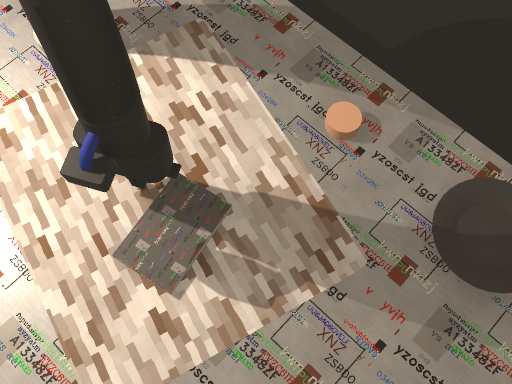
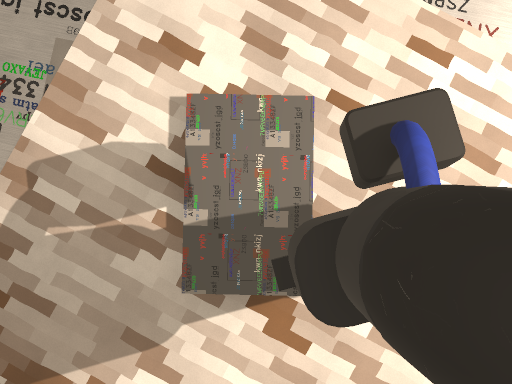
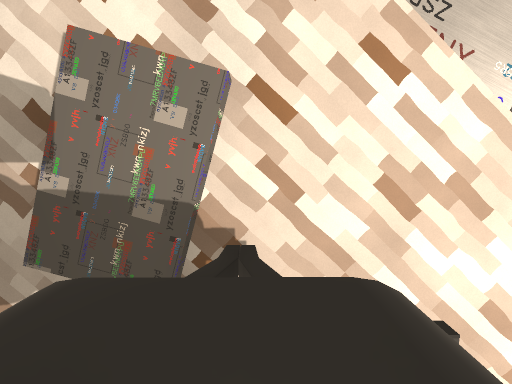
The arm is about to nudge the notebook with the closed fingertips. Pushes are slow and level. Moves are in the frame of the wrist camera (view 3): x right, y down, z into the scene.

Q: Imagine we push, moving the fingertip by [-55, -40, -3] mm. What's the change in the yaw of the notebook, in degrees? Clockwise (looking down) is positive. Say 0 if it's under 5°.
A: 0

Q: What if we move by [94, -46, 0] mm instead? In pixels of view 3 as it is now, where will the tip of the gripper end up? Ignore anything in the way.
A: [400, 176]
